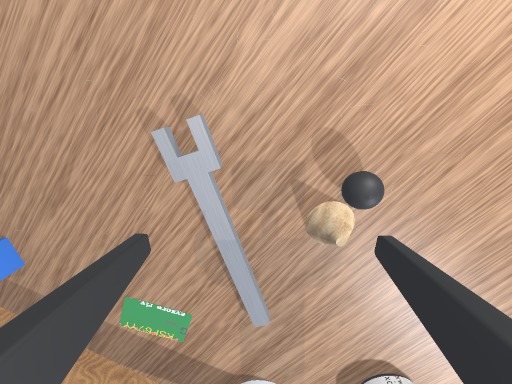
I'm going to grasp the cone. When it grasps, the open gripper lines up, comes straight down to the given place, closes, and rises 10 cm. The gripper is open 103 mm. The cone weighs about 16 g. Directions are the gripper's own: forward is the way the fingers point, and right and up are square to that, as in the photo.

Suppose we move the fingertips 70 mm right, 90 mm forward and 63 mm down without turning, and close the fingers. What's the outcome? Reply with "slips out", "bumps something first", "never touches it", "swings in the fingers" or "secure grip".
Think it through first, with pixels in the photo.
Open fingertips: [280, 244] and [389, 245]
Their height above the table: 22 mm
Way in: clear.
The fingers overlap it by 11 mm from their tips.
They meet a corner or a slope.
That's too steep for friction to hold.
Answer: slips out
